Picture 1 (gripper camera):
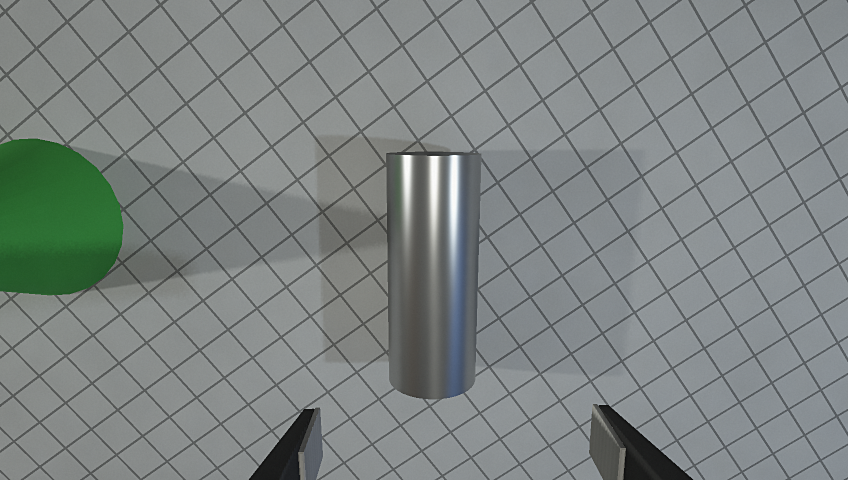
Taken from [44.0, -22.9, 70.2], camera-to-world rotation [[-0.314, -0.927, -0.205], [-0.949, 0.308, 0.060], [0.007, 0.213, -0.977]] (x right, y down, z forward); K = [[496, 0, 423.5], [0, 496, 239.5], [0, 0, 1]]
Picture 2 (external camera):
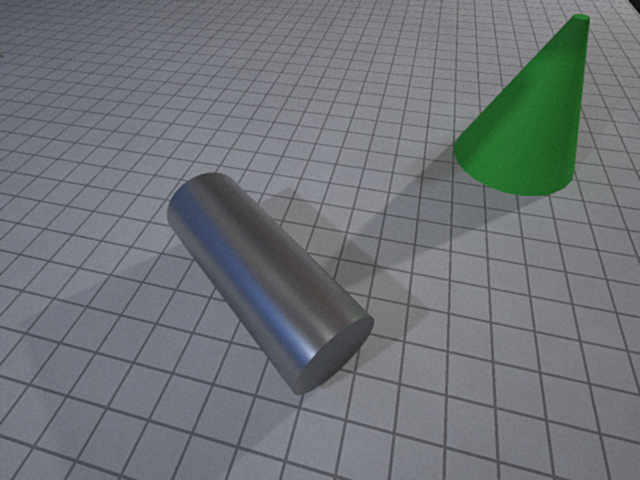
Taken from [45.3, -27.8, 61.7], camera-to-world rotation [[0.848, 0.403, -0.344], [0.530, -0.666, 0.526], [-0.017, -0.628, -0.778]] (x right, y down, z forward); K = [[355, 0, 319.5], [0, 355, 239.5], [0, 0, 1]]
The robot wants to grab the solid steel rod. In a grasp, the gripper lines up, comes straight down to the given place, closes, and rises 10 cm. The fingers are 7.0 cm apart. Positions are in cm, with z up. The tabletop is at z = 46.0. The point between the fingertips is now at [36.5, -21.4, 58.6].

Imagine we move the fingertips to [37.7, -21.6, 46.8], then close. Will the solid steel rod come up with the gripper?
Yes

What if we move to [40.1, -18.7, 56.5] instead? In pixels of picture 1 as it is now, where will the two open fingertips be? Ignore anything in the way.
[204, 309] and [444, 306]

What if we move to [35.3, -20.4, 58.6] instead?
[302, 479] and [565, 475]
